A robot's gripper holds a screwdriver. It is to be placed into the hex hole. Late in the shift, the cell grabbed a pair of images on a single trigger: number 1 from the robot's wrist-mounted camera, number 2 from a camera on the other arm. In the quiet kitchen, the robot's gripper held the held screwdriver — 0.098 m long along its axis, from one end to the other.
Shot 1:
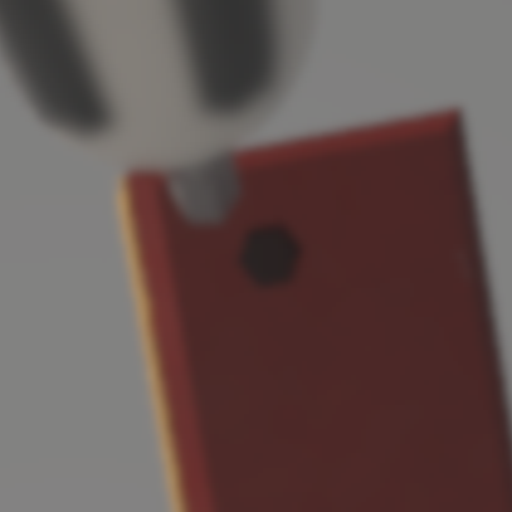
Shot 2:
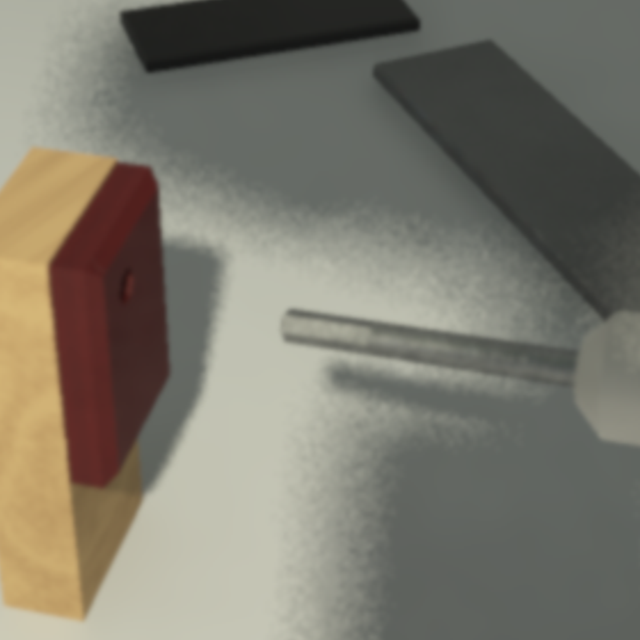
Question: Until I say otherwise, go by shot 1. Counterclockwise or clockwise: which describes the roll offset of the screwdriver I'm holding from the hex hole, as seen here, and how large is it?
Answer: Clockwise, 11°.
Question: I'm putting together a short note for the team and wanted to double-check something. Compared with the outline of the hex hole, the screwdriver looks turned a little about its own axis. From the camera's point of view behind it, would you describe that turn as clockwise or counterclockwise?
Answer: Clockwise
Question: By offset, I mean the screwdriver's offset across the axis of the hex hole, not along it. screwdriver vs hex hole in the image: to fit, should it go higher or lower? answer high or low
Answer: low
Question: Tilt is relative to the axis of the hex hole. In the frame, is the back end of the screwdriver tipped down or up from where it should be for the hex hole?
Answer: up
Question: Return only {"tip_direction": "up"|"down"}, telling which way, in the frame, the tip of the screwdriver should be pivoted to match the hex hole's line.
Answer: {"tip_direction": "up"}
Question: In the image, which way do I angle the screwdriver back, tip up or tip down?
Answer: Tip up
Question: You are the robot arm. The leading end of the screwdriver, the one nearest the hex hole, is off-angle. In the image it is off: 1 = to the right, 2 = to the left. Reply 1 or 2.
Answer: 1
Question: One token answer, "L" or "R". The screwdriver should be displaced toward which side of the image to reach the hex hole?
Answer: R
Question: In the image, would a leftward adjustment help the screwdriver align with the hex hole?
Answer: No
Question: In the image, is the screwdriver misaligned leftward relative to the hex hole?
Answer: Yes
